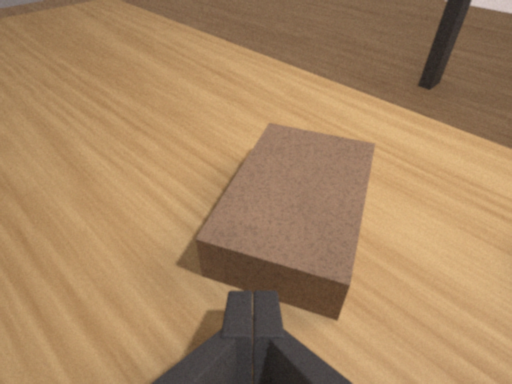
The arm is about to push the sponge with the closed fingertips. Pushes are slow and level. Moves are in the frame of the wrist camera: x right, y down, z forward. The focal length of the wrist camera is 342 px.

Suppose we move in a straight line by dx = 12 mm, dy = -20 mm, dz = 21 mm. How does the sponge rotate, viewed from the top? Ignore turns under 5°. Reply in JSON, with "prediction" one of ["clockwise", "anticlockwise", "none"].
{"prediction": "none"}
